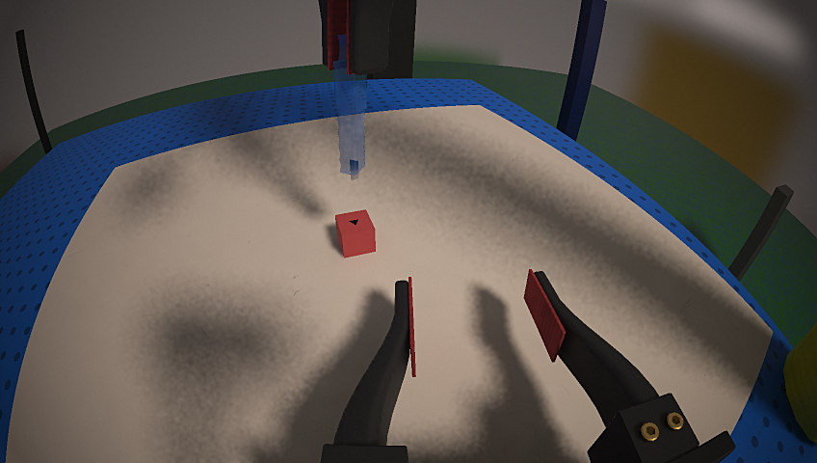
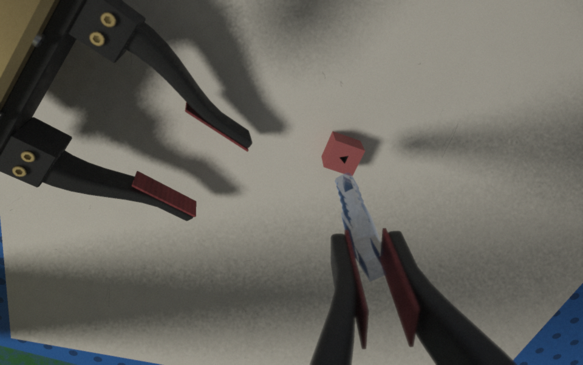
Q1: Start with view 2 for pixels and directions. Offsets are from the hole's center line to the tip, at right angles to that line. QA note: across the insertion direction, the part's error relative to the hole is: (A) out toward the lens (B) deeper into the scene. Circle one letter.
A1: A
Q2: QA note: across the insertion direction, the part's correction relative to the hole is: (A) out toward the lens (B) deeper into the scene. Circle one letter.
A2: B
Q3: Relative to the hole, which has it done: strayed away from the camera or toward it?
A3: toward
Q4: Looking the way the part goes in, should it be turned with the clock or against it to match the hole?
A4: Against it
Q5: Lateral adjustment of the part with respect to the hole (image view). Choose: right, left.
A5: Right
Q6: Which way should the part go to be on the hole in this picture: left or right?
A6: right
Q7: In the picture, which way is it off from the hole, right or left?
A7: left
